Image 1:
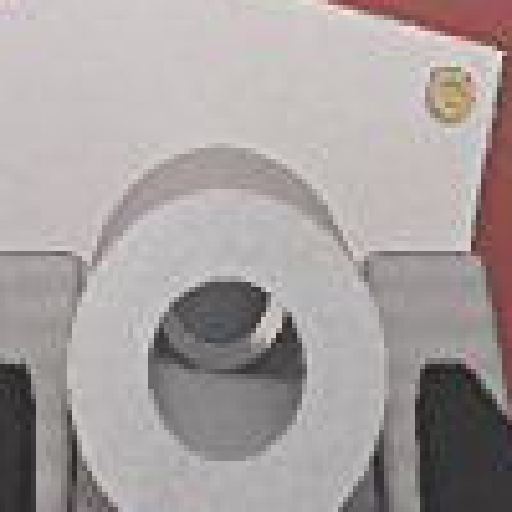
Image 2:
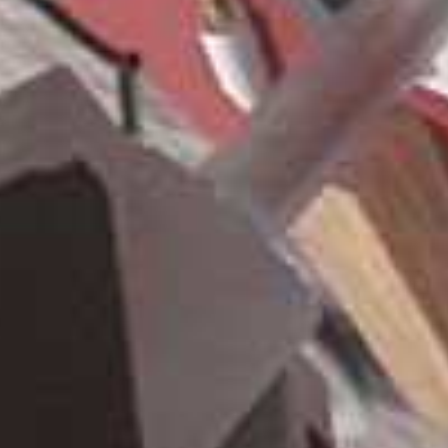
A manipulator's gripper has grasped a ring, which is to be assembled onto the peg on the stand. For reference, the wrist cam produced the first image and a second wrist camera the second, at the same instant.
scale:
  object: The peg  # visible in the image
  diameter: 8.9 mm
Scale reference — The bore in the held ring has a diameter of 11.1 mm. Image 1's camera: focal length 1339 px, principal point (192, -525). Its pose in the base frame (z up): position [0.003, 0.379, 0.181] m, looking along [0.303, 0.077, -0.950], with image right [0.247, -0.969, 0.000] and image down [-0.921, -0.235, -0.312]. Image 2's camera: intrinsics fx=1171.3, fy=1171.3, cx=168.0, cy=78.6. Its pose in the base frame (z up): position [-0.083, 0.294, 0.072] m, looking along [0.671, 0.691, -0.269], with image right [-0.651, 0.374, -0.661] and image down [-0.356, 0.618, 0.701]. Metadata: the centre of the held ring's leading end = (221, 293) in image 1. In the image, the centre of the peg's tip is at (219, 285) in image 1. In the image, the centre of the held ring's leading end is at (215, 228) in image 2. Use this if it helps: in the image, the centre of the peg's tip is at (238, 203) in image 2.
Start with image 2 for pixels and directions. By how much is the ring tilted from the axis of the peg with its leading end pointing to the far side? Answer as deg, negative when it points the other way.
0
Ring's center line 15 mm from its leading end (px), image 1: (225, 346)
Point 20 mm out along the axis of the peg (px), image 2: (71, 392)
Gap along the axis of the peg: 2.8 mm
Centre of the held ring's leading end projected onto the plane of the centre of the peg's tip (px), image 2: (237, 203)
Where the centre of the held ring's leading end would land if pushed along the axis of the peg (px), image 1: (220, 284)
